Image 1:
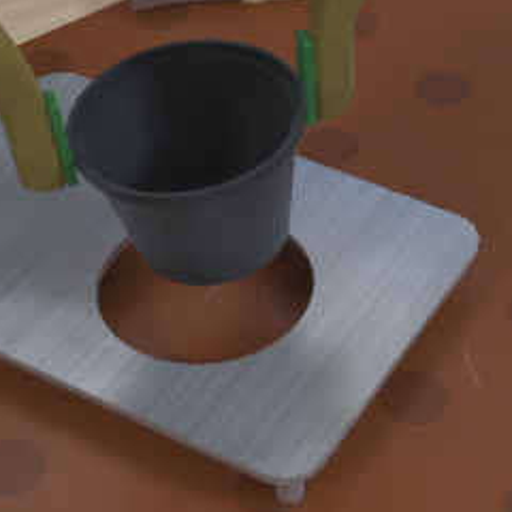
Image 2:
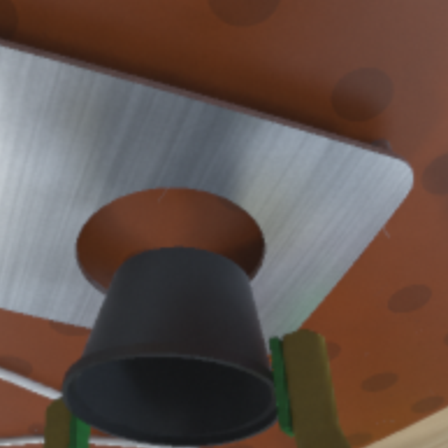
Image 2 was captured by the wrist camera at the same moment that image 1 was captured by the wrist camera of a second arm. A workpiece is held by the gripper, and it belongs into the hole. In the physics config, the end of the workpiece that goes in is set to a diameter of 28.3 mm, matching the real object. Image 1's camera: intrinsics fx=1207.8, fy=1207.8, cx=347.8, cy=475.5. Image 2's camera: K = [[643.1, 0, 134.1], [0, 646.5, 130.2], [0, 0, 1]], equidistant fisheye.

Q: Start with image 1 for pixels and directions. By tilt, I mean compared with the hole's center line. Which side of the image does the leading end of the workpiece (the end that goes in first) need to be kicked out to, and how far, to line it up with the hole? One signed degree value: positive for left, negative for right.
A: 5°
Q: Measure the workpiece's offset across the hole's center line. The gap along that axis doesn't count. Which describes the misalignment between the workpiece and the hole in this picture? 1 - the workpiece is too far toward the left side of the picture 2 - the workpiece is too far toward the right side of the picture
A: 2
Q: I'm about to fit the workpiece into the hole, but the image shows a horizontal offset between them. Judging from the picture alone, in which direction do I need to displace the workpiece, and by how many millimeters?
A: Left, 3 mm.
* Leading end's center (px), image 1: [213, 229]
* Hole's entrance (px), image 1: [205, 283]
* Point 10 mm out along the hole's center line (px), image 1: [199, 243]
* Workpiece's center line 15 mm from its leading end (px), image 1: [198, 166]
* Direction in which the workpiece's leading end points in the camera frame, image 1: [0.09, 0.57, 0.82]
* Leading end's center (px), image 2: [181, 290]
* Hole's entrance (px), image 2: [170, 256]
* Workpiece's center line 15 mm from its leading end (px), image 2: [176, 354]
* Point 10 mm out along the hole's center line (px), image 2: [170, 293]
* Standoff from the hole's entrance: 11 mm
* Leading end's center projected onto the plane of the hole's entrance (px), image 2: [180, 248]
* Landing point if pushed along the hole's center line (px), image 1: [219, 274]
